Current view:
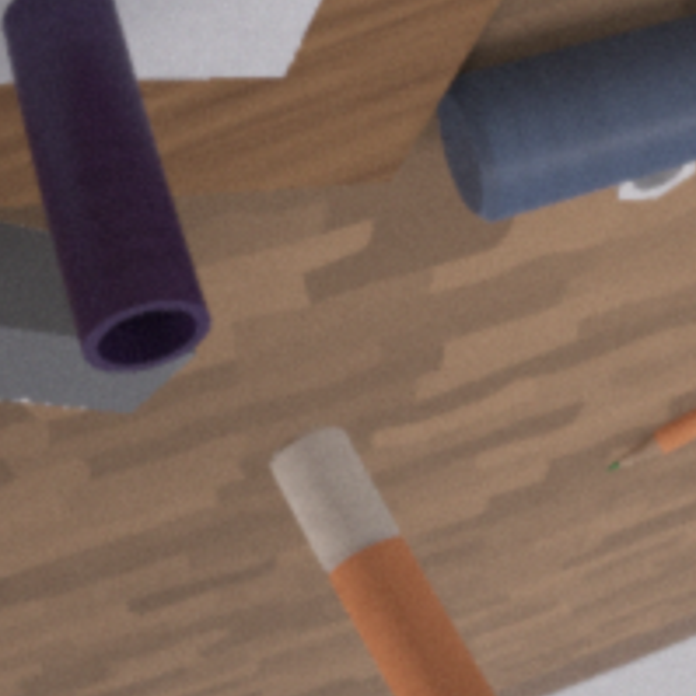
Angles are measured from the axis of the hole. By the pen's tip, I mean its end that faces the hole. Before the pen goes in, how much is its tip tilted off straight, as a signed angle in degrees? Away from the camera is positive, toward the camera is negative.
-2.9°

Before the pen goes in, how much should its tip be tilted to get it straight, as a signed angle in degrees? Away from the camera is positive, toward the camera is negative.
+2.9°

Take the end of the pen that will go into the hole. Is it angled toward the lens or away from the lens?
Toward the lens

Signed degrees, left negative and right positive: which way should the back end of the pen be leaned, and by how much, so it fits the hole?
-7.4°

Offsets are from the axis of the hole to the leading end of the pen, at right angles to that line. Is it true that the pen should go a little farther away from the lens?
Yes

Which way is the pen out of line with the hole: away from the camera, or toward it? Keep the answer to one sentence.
It is out of line toward the camera.

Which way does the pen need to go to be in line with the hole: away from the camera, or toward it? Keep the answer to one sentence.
It needs to go away from the camera.

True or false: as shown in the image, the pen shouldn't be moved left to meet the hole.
False

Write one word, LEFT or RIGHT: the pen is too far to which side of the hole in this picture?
RIGHT

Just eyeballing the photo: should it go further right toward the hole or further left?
It should go further left.
